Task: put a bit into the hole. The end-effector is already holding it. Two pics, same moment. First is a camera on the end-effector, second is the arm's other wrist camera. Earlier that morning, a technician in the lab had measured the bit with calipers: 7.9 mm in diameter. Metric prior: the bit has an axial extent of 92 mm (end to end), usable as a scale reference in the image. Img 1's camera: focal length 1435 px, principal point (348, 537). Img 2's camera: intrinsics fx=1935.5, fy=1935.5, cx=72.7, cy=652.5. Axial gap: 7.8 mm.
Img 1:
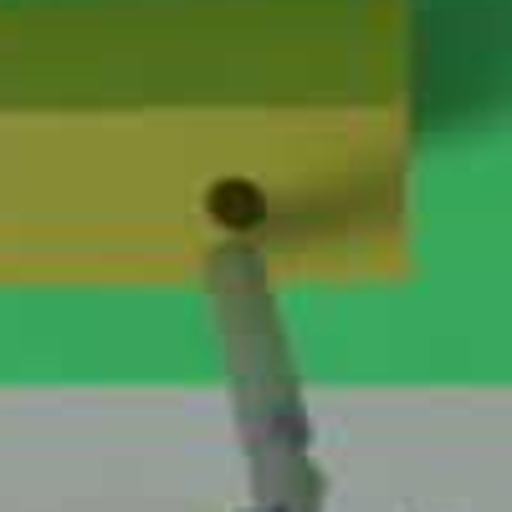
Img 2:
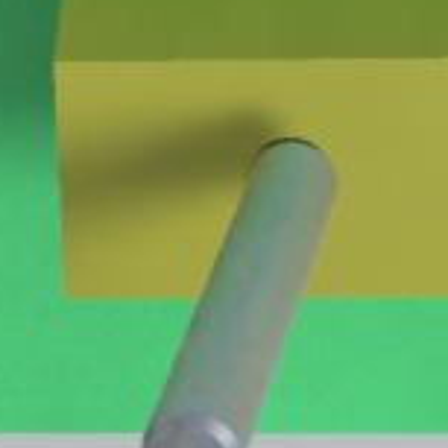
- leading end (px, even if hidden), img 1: (230, 263)
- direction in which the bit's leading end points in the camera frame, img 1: [-0.18, -0.61, 0.77]

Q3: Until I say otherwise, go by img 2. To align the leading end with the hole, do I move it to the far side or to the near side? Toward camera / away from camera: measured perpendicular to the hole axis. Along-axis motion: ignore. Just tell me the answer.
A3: far side

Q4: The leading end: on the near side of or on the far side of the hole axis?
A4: near side
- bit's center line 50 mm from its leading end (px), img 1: (289, 485)
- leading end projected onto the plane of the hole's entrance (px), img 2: (293, 136)
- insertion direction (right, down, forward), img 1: [0.05, -0.66, 0.75]
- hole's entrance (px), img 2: (288, 176)
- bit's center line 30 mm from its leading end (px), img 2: (223, 370)

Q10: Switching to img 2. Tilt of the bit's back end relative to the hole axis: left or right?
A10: left
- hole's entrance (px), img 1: (236, 204)
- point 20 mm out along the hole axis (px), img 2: (296, 288)
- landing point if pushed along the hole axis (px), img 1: (237, 233)
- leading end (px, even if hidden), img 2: (296, 177)

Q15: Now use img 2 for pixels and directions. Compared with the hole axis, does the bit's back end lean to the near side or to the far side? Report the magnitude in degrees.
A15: far side, 1°
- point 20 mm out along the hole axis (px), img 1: (219, 284)
